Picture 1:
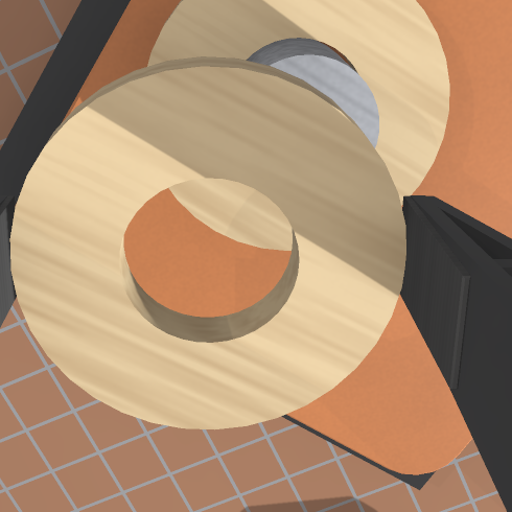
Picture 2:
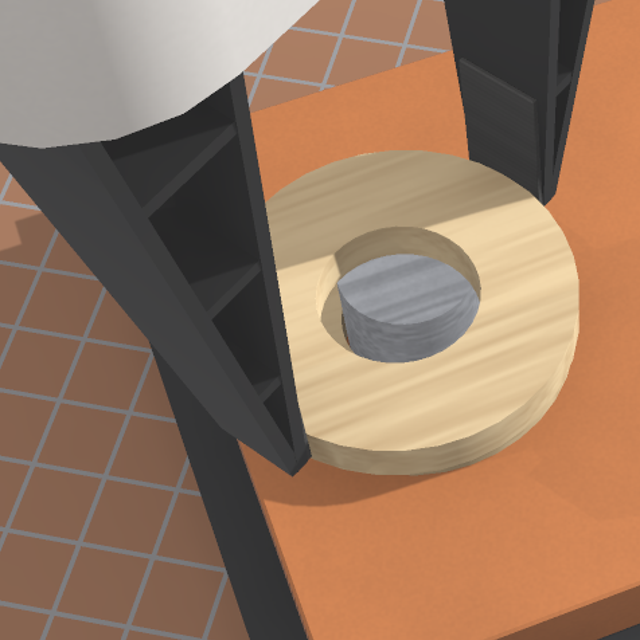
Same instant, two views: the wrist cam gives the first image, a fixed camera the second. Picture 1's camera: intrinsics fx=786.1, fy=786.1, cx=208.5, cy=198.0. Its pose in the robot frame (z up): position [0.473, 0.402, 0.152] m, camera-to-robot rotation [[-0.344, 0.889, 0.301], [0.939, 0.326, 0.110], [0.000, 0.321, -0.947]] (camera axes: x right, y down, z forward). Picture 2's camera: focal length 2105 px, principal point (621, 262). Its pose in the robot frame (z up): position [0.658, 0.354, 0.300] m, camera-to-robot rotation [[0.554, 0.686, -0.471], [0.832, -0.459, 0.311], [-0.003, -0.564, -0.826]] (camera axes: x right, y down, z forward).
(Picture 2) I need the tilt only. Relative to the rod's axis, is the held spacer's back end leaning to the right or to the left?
right
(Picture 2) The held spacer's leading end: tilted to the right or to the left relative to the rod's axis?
left
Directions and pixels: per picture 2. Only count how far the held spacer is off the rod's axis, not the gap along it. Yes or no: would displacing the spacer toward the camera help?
No
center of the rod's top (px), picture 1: (305, 128)
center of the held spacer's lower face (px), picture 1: (208, 242)
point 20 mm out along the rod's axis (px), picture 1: (325, 168)
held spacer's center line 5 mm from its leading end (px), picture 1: (209, 257)
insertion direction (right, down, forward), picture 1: [0.00, -0.32, 0.95]
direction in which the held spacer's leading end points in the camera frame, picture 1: [-0.02, -0.34, 0.94]
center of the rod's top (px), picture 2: (406, 264)
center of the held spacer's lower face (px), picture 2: (401, 320)
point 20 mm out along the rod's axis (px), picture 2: (394, 184)
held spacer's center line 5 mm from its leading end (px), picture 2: (399, 300)
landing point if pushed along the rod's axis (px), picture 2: (409, 370)
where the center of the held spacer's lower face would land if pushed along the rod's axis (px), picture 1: (208, 208)
